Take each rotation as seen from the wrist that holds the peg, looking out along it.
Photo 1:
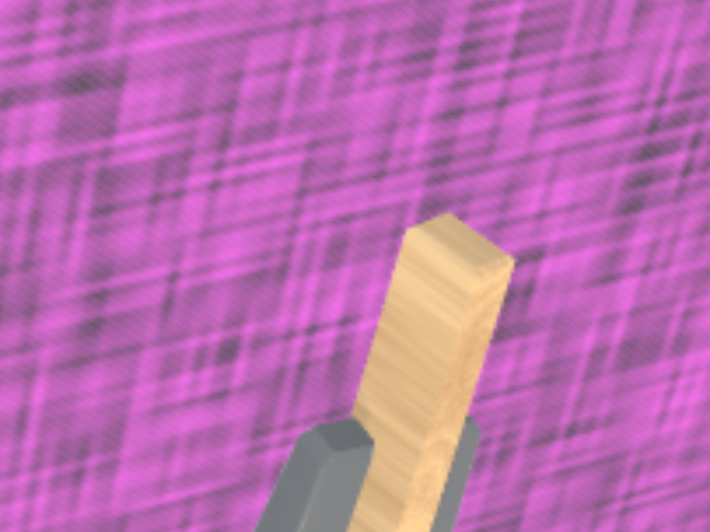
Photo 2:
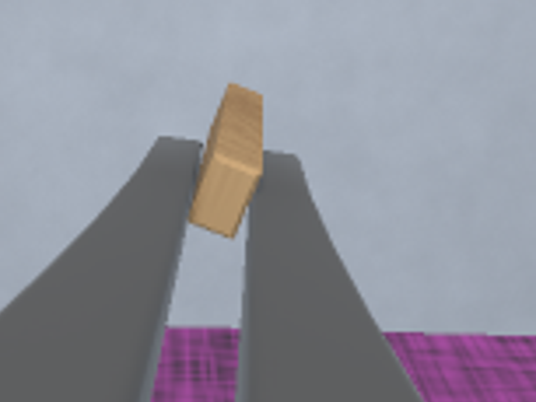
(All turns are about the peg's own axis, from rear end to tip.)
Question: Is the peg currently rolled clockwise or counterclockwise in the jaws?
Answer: Clockwise
